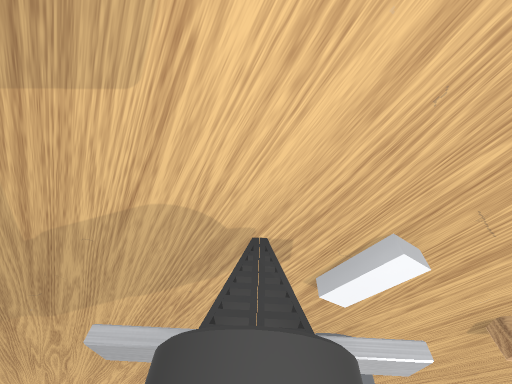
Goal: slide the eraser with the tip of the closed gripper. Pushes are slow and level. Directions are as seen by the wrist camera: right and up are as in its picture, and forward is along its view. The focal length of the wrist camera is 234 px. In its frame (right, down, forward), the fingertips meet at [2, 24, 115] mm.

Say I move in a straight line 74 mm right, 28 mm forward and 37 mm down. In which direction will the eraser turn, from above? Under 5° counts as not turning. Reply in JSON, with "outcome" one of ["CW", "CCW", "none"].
{"outcome": "CCW"}
